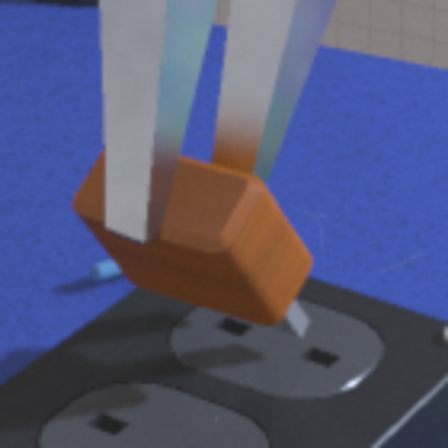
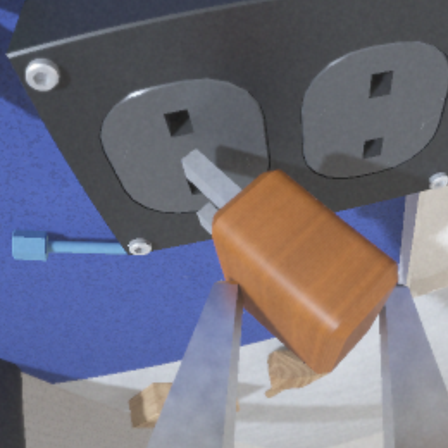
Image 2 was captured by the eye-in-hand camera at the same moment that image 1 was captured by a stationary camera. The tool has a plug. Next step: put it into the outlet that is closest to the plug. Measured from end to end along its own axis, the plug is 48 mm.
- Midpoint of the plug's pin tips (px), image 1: (251, 313)
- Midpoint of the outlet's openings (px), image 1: (276, 341)
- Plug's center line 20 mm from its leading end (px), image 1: (215, 263)
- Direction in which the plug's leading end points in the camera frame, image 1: [0.35, 0.65, 0.68]
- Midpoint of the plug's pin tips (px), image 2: (197, 189)
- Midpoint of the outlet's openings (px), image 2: (189, 156)
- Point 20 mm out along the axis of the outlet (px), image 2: (200, 233)
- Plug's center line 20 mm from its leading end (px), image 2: (258, 246)
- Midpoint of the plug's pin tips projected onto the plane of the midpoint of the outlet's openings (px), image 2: (195, 173)
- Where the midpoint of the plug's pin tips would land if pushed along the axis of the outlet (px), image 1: (251, 333)
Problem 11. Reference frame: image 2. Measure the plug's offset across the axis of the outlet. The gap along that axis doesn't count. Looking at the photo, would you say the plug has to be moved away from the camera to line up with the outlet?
No
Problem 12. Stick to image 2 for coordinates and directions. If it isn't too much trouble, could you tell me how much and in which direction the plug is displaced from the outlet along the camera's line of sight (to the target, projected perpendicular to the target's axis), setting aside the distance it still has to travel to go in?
6.2 mm away from the camera
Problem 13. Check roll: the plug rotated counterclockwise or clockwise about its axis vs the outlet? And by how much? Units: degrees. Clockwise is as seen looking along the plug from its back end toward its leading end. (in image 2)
2° clockwise
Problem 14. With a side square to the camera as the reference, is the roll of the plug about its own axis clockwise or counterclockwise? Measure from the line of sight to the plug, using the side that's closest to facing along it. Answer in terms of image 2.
Clockwise
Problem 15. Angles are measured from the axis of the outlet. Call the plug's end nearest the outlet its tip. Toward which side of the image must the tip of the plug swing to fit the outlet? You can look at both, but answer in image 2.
Right
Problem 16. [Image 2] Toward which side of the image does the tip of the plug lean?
Left
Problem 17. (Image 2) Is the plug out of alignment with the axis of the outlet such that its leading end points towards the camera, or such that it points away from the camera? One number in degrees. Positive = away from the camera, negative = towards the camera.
-1
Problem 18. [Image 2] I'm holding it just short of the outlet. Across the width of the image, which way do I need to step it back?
To the left.
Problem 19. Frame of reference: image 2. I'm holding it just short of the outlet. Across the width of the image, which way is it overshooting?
To the right.
